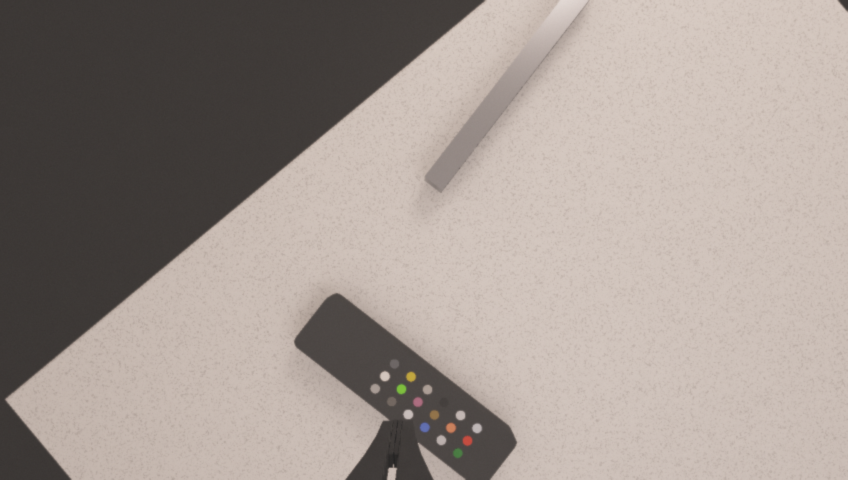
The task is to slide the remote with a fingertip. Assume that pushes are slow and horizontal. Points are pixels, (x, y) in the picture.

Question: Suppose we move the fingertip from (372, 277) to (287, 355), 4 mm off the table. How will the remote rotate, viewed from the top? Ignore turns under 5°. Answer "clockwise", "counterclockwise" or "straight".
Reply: counterclockwise
